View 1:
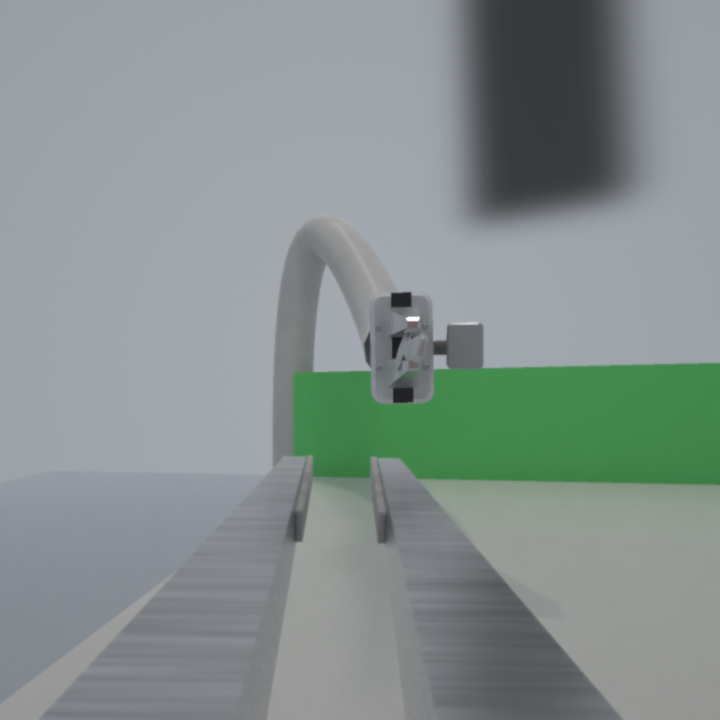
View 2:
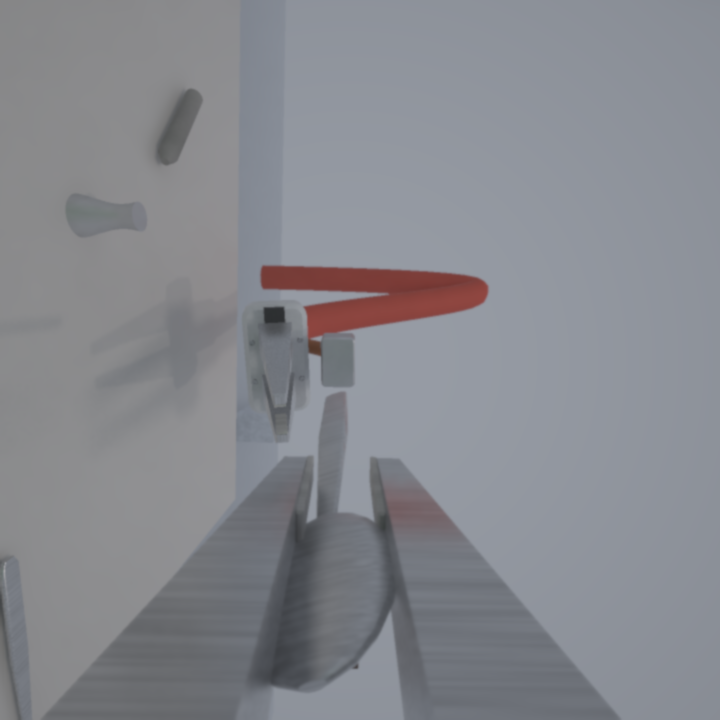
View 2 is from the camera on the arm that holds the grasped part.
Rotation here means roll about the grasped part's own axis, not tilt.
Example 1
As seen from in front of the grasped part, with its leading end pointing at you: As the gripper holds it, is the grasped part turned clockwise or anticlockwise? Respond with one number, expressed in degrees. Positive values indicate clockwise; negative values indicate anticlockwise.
+19
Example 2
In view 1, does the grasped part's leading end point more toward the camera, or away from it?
toward
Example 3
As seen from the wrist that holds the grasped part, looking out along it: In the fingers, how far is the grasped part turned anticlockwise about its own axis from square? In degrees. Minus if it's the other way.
+19
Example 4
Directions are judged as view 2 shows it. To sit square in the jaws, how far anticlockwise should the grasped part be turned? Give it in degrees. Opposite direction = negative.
-19
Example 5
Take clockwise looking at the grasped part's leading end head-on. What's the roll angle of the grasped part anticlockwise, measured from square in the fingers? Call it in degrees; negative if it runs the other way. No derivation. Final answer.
-19
